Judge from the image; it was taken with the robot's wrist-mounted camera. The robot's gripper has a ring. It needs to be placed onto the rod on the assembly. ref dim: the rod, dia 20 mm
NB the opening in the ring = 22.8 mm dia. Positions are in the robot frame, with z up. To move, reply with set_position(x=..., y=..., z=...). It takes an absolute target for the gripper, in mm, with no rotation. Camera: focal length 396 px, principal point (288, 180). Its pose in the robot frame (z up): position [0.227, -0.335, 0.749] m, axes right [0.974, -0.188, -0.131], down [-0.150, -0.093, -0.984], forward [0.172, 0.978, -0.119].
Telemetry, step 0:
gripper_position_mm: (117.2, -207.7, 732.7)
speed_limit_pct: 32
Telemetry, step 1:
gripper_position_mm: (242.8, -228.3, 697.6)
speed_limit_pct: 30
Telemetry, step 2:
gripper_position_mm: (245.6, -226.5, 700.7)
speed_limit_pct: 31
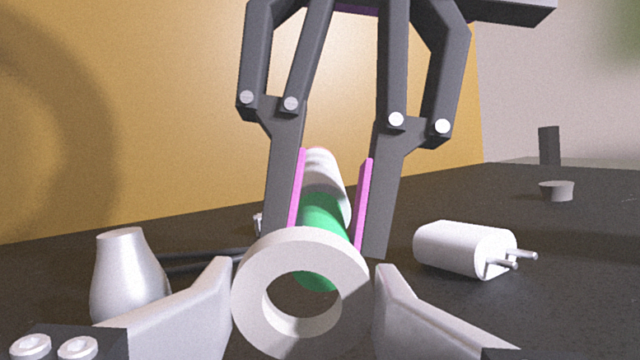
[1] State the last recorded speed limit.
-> 31%

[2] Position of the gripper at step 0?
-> (117.2, -207.7, 732.7)

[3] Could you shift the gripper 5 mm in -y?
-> set_position(x=245.6, y=-231.5, z=700.7)

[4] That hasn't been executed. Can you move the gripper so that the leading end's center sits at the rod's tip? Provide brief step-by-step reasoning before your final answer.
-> Now at (245.6, -226.5, 700.7)
Move by (7.3, 1.6, 5.7)
x: 245.6 + 7.3 = 252.9
y: -226.5 + 1.6 = -224.9
z: 700.7 + 5.7 = 706.4
So: set_position(x=252.9, y=-224.9, z=706.4)
